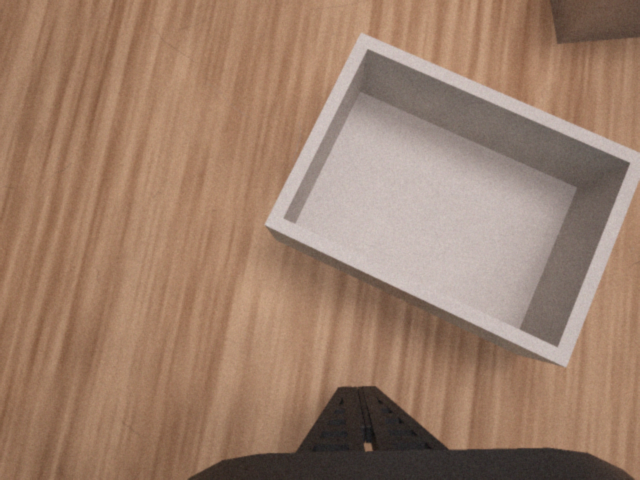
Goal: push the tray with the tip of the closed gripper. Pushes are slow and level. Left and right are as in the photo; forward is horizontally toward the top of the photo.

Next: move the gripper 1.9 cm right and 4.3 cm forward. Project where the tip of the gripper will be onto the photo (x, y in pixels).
(410, 263)

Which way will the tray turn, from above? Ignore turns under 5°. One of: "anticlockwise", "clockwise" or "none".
none
